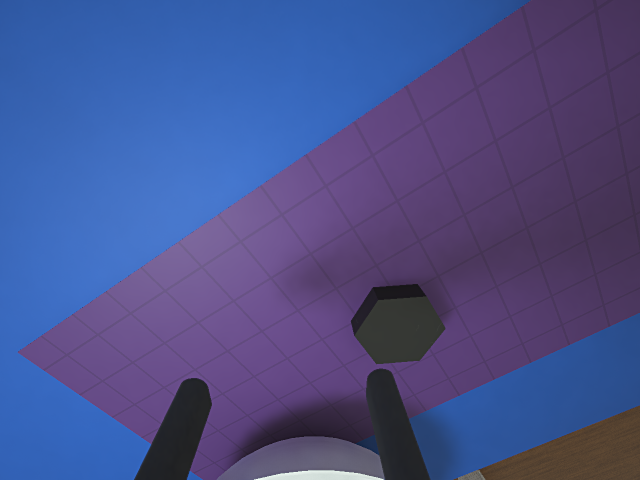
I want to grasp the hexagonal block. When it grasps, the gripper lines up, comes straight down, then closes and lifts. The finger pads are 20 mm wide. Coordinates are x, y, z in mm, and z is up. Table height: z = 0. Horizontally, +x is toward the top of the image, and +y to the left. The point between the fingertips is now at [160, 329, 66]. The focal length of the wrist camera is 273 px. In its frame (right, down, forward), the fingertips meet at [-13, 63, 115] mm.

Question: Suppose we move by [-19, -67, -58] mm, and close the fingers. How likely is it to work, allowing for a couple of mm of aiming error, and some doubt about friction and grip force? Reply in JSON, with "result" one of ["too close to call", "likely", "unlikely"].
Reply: {"result": "likely"}
